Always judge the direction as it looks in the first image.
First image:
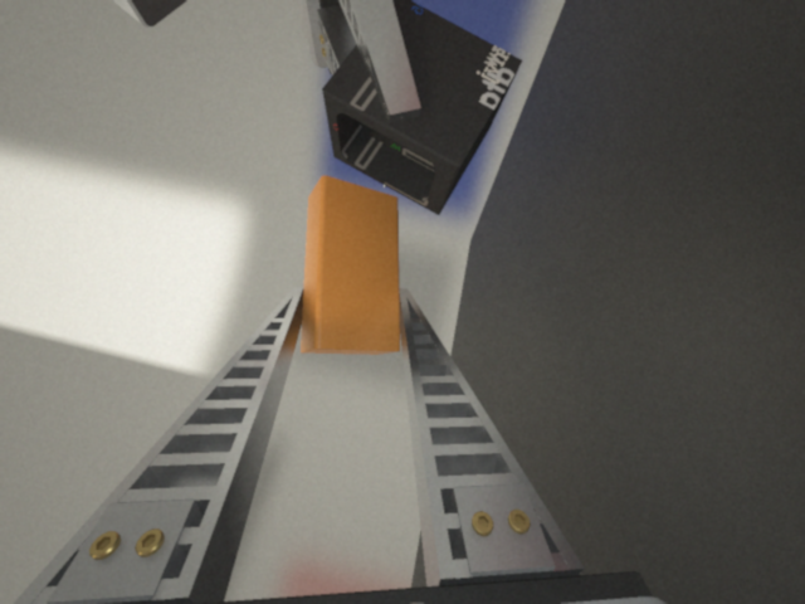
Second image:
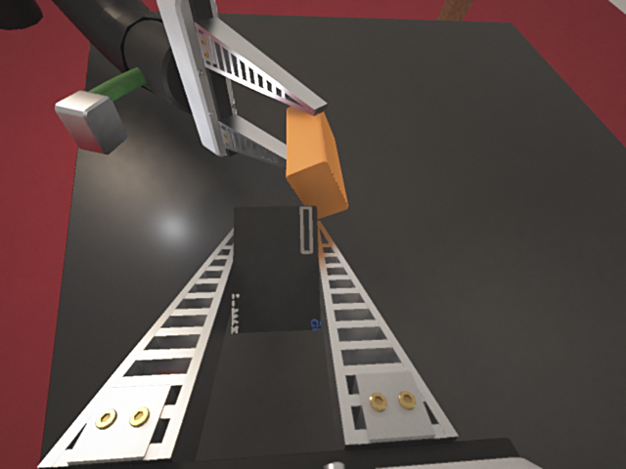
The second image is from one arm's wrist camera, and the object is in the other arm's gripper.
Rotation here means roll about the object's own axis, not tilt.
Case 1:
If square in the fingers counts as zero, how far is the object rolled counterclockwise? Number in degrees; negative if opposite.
-25.9
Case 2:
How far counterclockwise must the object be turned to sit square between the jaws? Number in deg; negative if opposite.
25.9
